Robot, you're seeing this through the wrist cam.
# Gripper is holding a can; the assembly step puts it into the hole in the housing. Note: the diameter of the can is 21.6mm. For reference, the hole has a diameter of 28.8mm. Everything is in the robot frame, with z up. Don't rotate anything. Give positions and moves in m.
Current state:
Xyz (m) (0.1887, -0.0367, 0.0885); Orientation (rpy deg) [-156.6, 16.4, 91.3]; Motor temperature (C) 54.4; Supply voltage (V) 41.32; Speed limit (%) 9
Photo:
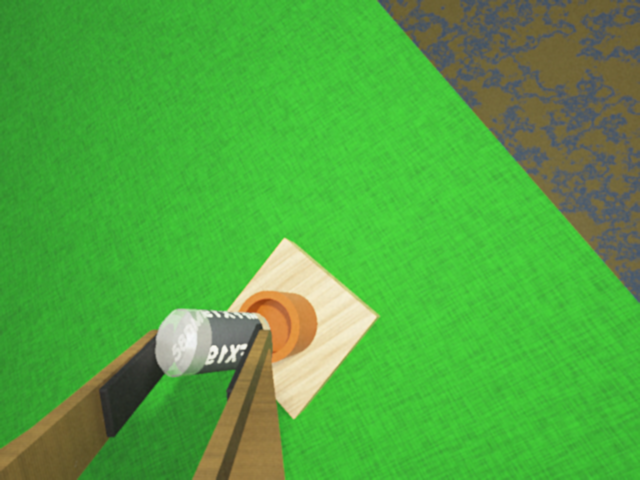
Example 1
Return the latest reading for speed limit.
9%
